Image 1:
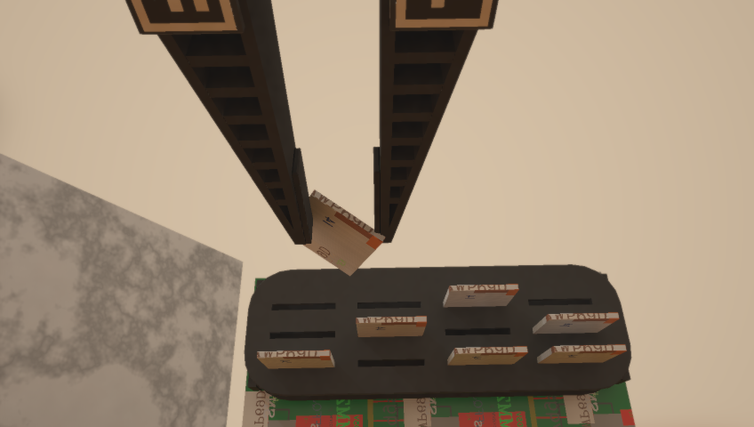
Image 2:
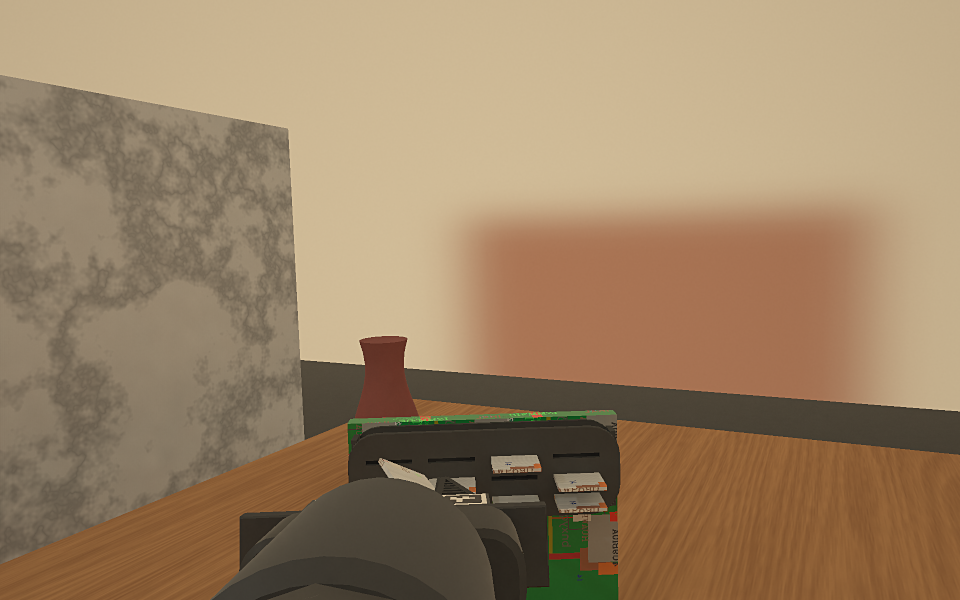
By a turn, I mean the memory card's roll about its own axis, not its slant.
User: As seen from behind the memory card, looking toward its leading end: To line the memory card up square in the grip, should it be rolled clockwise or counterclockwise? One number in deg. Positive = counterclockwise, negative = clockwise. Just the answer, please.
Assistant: +30
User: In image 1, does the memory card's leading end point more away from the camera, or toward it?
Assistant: Away
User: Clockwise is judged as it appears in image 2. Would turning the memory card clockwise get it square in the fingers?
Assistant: No
